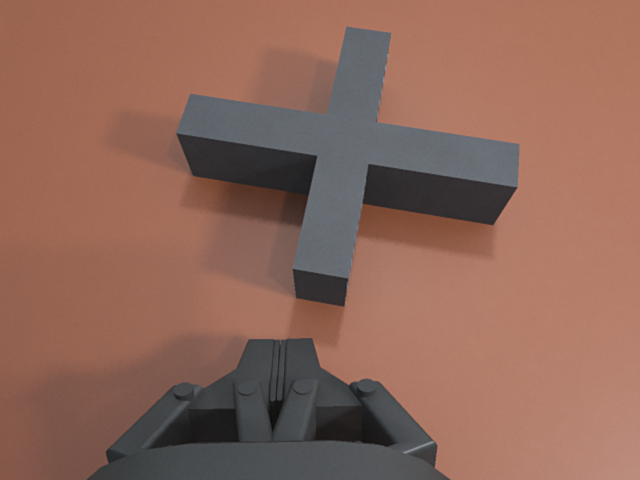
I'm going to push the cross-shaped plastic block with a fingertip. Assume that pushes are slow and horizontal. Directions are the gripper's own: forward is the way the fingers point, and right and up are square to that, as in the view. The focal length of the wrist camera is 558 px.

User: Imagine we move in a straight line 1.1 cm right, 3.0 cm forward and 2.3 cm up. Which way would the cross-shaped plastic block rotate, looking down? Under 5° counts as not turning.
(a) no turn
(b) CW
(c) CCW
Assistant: a

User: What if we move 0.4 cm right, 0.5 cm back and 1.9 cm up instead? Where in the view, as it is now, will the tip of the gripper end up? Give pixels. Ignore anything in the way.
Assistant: (293, 315)

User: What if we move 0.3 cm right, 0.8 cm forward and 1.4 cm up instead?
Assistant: (292, 304)

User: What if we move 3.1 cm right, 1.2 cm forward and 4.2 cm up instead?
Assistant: (394, 204)
